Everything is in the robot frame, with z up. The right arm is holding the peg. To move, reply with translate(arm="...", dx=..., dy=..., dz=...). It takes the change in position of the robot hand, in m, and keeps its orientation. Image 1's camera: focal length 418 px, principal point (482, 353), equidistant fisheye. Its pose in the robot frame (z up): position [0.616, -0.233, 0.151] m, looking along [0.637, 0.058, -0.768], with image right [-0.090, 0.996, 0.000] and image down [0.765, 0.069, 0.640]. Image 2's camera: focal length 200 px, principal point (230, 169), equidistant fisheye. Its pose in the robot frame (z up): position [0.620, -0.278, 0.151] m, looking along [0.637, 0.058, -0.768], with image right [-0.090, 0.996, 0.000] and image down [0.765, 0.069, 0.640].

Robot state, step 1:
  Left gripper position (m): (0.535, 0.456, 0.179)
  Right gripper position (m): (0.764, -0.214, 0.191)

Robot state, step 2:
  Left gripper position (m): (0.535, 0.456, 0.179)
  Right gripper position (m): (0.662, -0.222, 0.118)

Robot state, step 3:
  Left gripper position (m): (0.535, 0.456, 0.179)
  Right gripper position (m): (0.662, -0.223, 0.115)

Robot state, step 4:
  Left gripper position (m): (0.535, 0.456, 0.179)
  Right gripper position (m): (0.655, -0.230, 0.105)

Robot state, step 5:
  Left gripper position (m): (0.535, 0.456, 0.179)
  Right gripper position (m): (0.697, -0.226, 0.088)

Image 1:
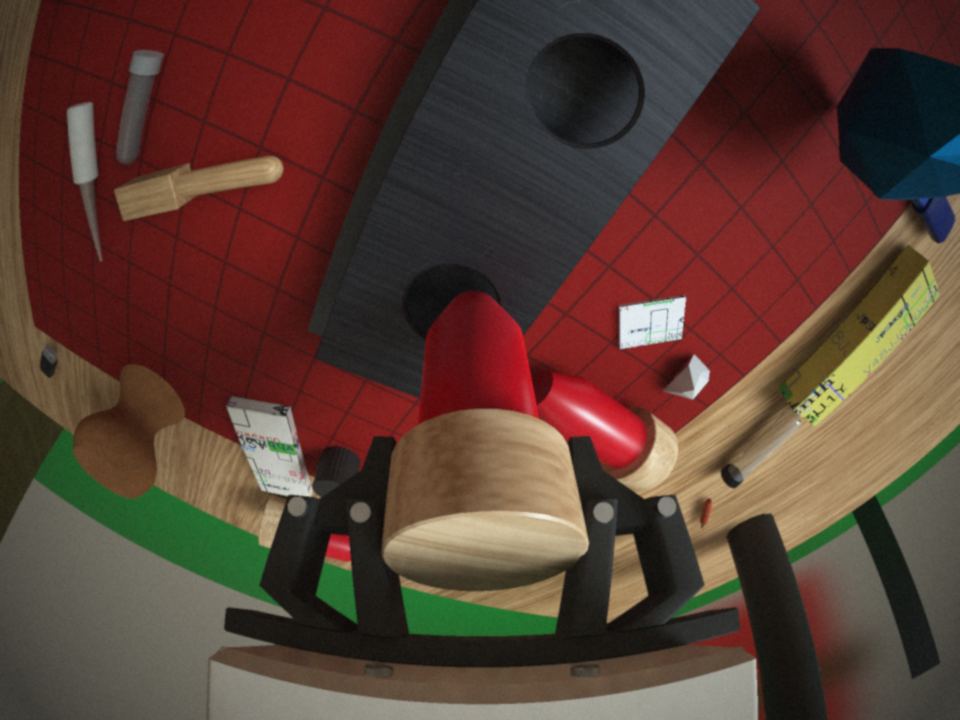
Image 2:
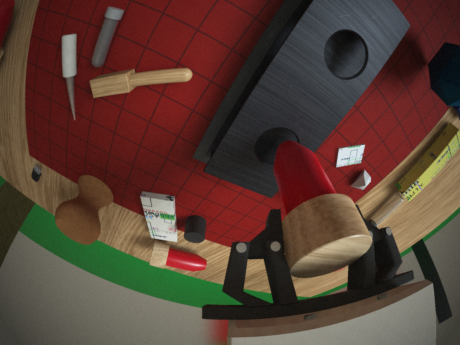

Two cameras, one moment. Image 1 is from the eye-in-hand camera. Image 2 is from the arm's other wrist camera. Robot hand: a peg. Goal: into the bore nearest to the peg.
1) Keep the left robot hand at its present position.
translate(arm="left", dx=0.000, dy=0.000, dz=0.000)
